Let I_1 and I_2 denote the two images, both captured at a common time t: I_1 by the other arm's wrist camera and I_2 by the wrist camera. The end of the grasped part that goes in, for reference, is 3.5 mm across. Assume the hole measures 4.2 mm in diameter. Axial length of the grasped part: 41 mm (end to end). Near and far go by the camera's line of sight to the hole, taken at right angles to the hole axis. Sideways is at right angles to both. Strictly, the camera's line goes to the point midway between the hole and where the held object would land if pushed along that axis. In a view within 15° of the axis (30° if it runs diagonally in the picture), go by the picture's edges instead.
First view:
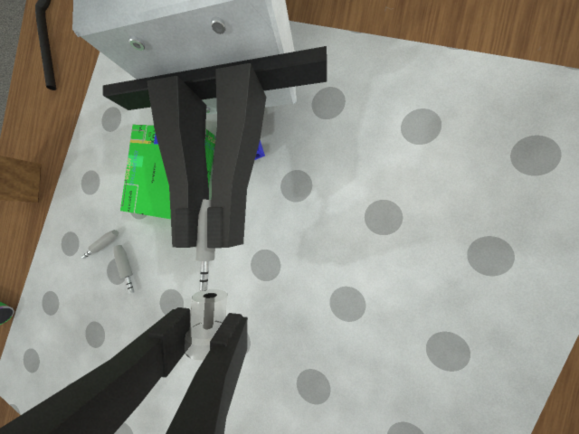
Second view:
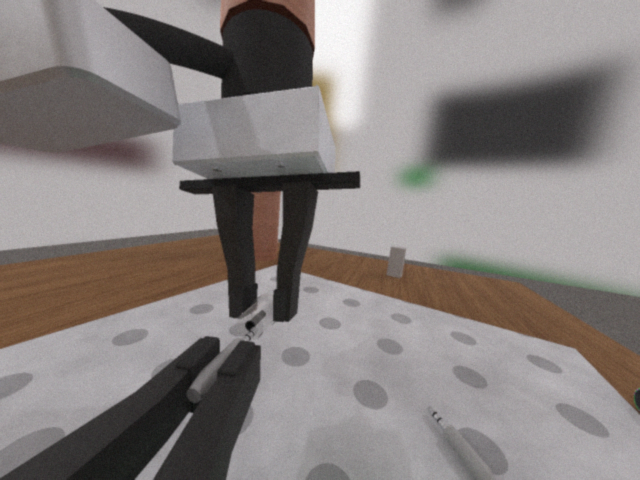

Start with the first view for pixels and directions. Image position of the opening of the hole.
(210, 295)
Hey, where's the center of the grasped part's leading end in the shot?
(203, 290)
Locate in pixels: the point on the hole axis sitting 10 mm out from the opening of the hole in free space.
(211, 273)
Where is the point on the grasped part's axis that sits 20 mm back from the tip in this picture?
(206, 246)
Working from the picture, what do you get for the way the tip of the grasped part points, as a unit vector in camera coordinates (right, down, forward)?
[-0.07, 1.00, 0.00]
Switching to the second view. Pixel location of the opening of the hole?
(250, 325)
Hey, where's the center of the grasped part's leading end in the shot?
(255, 329)
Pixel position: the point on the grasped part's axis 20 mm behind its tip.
(231, 354)
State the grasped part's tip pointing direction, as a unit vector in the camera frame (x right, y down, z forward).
[0.20, -0.12, 0.97]
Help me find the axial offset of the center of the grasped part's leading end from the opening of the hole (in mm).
2
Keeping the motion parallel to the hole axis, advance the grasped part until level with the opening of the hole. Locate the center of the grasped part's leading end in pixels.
(256, 327)
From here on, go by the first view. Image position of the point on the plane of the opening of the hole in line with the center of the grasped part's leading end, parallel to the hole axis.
(203, 294)
